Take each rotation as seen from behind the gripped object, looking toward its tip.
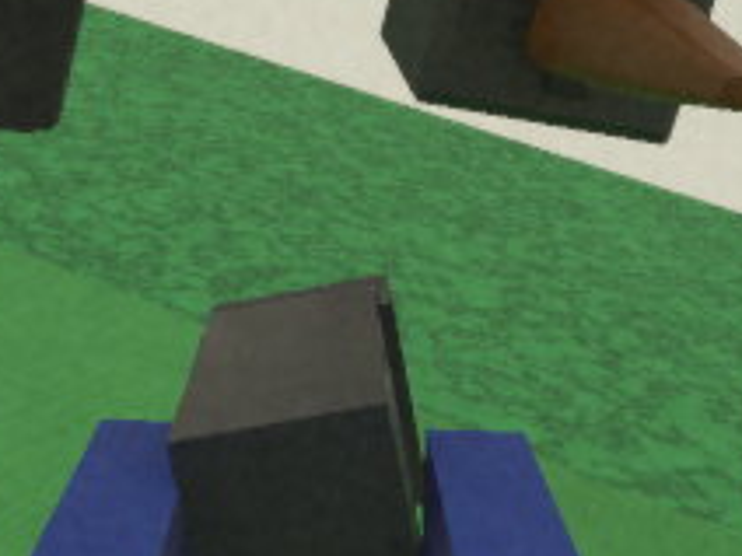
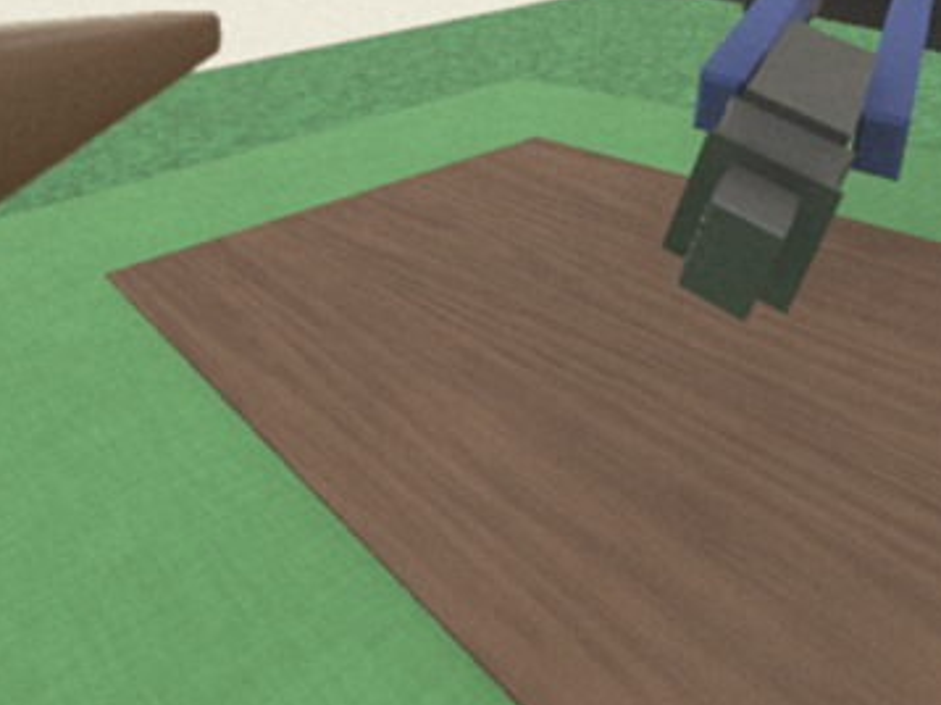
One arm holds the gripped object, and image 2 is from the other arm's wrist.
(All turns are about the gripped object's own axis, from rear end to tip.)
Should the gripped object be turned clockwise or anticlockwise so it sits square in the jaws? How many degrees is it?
Clockwise, 13 degrees
